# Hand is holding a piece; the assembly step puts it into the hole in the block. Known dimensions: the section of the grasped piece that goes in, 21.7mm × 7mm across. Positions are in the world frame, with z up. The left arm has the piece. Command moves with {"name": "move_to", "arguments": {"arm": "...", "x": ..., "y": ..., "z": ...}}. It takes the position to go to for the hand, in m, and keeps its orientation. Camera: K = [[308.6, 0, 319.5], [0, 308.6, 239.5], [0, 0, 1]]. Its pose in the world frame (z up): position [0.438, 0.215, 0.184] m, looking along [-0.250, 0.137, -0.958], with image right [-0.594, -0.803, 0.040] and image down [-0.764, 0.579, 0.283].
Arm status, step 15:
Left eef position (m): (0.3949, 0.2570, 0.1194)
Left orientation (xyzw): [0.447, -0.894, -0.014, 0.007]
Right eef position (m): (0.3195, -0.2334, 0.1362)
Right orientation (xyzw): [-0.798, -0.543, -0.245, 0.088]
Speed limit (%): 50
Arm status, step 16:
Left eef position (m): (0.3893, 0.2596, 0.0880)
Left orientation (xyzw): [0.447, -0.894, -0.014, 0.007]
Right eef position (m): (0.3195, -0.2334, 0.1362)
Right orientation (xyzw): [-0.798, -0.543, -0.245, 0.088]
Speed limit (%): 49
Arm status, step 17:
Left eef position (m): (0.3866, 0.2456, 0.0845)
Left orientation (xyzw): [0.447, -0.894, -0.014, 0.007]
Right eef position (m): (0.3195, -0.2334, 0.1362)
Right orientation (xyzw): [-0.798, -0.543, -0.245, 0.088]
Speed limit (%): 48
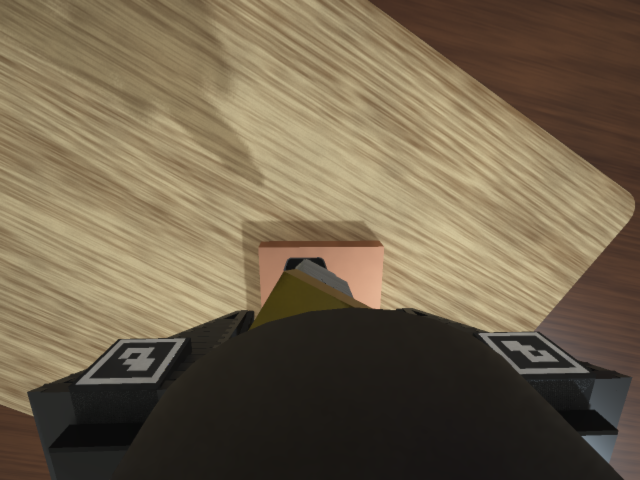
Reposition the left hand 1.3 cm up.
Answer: {"name": "move_to", "arguments": {"arm": "left", "x": 0.3866, "y": 0.2456, "z": 0.0975}}
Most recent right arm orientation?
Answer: [-0.798, -0.543, -0.245, 0.088]
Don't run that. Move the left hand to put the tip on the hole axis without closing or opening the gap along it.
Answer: {"name": "move_to", "arguments": {"arm": "left", "x": 0.3832, "y": 0.2559, "z": 0.0845}}
